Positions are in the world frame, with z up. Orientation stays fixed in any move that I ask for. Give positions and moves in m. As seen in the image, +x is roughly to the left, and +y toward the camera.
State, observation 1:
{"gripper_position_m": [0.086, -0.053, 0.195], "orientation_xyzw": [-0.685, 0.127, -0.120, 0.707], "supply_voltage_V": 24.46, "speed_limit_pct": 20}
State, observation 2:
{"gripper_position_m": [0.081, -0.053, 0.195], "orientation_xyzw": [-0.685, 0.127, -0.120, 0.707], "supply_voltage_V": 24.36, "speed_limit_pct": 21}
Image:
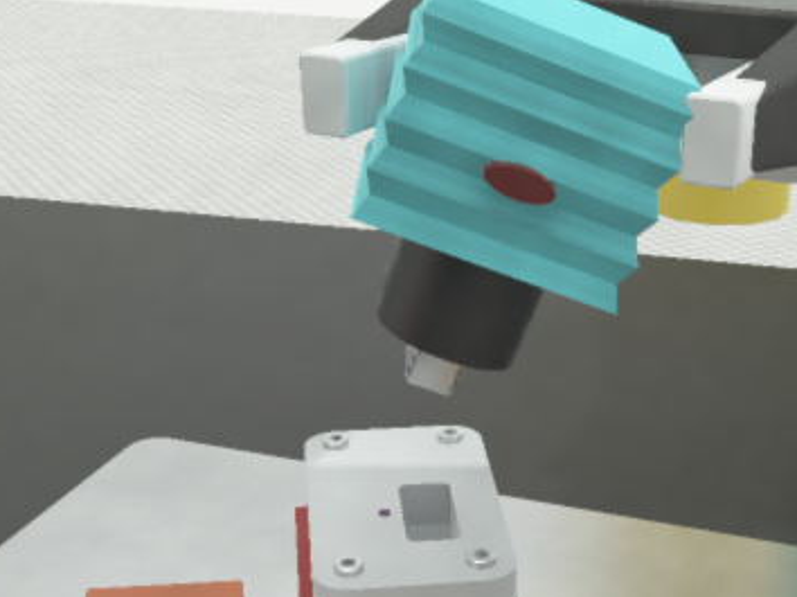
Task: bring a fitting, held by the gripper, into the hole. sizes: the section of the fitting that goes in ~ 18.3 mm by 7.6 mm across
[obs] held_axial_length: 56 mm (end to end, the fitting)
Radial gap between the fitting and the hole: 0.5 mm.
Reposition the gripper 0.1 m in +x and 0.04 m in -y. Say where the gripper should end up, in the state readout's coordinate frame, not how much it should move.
[0.181, -0.093, 0.195]

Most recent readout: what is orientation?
[-0.685, 0.127, -0.120, 0.707]

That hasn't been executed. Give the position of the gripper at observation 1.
[0.086, -0.053, 0.195]

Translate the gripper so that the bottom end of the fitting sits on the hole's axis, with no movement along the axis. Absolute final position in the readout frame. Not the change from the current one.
[0.082, -0.056, 0.195]
